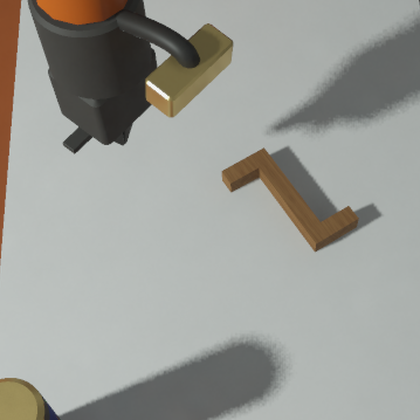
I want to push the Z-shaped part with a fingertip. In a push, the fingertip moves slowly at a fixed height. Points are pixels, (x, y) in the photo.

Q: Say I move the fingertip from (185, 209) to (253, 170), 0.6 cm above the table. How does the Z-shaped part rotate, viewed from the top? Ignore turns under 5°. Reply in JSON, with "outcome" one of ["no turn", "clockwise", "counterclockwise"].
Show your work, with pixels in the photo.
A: In the photo, it goes mostly right.
The center of mass is at (289, 199).
The push's line passes above the center of mass.
Pushing right, above the center of mass, turns it clockwise.
Answer: {"outcome": "clockwise"}
